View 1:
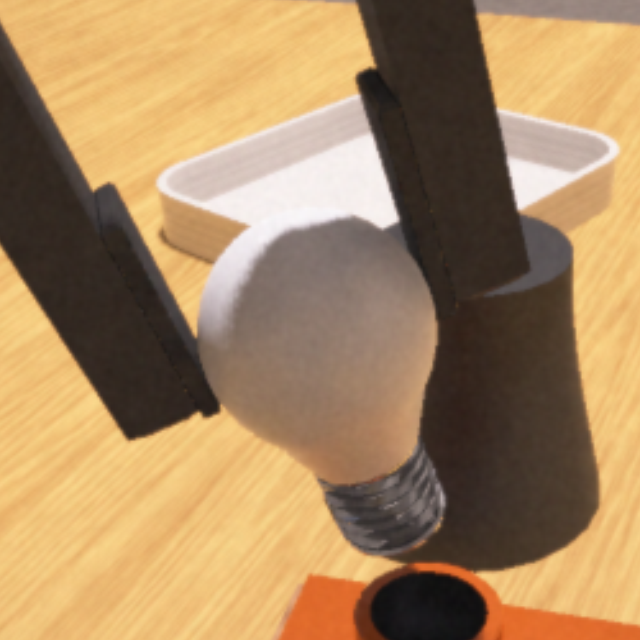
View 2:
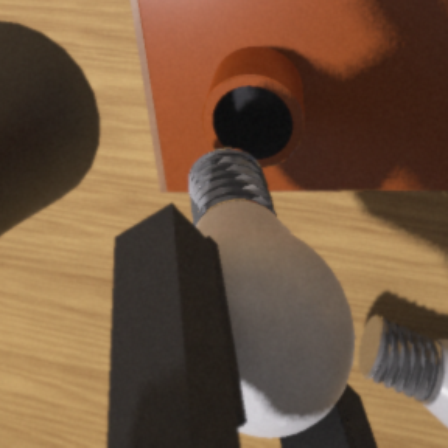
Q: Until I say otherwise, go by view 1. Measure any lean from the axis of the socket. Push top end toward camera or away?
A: away
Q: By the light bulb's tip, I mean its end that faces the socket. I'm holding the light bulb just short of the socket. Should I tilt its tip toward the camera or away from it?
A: Toward the camera.
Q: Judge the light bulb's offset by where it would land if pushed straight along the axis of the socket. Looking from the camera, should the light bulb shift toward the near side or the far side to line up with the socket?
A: Near side
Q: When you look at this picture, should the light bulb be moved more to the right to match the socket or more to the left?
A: right
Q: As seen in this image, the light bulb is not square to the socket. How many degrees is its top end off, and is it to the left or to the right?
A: 15 degrees, to the left
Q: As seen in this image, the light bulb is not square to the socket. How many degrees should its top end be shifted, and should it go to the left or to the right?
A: 15 degrees, to the right
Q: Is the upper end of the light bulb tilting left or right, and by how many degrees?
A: Left, 15 degrees
